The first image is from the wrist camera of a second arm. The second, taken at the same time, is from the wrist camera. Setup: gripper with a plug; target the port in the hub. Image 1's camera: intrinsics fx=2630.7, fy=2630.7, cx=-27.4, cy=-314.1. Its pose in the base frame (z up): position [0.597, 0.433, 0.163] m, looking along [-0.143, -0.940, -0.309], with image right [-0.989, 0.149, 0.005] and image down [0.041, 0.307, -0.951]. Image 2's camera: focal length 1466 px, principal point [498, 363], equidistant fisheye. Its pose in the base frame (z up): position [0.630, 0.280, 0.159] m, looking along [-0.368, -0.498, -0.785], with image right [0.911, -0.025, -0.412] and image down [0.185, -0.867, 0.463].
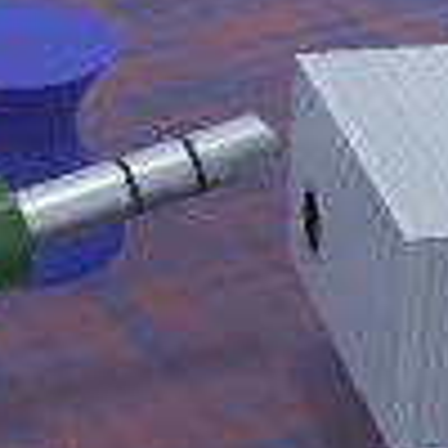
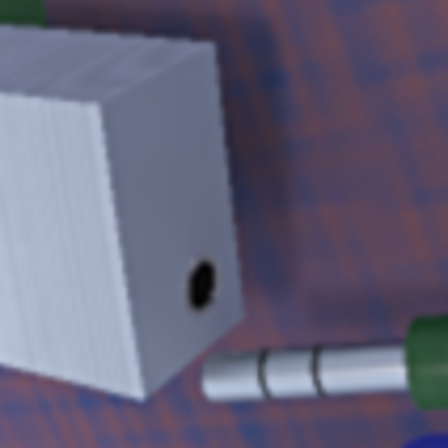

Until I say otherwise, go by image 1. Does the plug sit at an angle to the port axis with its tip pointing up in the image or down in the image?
up

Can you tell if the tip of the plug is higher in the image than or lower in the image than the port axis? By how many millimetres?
higher, 8.8 mm

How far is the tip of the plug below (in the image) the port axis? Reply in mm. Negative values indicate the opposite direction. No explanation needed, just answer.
-8.8

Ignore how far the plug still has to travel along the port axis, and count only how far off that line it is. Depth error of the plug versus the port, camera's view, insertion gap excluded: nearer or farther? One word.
farther

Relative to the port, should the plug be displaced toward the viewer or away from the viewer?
Toward the viewer

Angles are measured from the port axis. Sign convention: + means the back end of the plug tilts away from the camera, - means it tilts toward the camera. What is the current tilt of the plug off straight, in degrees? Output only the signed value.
-5

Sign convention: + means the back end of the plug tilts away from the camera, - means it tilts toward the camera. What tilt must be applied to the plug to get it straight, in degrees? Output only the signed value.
+5

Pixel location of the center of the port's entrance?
[312, 220]

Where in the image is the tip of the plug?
[268, 139]

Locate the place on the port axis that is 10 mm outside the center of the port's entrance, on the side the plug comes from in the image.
[218, 227]

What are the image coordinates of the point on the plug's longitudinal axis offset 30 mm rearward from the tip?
[11, 226]

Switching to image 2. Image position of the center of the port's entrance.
[201, 284]

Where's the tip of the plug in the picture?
[208, 378]

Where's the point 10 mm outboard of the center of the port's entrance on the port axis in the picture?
[267, 297]

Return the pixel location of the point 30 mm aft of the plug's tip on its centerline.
[422, 363]

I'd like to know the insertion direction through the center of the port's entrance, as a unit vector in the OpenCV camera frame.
[-0.91, -0.19, 0.37]

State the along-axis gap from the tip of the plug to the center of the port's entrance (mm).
1.8 mm

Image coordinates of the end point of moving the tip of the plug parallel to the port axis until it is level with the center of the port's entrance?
[197, 375]

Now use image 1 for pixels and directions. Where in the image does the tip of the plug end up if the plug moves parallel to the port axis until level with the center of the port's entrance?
[284, 138]
